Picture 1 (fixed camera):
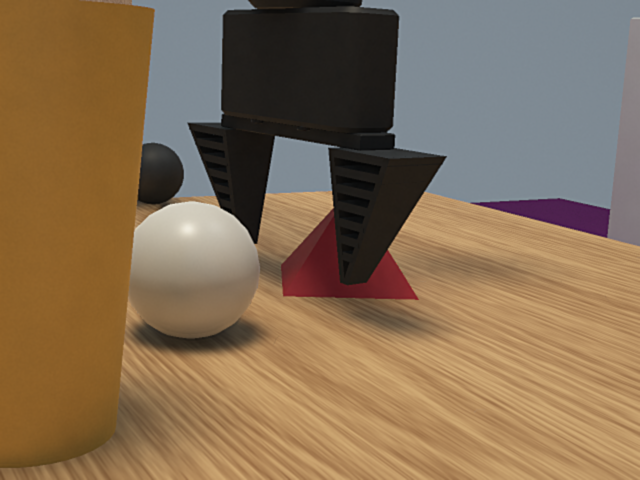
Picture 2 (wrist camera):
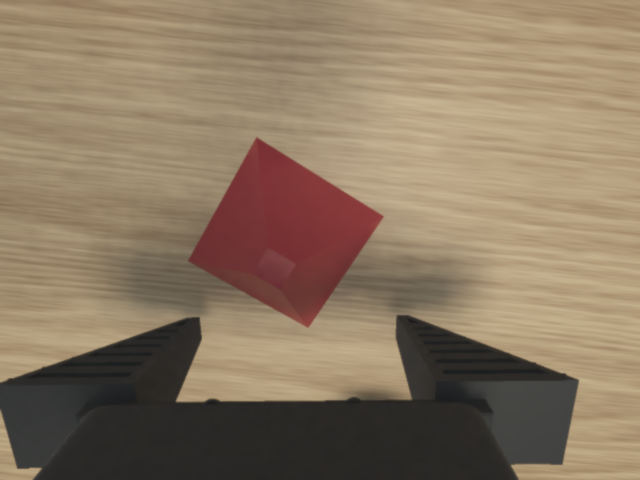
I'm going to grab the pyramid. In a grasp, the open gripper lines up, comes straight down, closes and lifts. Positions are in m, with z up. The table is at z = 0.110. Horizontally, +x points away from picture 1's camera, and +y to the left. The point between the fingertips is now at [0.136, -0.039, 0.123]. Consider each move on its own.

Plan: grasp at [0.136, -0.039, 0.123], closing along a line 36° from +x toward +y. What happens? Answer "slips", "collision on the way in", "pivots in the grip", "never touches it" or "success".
never touches it

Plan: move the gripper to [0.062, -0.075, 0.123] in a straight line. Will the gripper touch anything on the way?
No.

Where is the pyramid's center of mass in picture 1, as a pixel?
[346, 259]

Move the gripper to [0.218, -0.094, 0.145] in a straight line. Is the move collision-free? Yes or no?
Yes

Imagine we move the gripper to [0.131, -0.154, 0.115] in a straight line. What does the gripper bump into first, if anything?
The pyramid

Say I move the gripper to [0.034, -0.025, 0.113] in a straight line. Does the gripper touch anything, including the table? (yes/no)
yes

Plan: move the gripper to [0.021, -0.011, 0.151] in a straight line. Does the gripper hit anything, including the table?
Yes
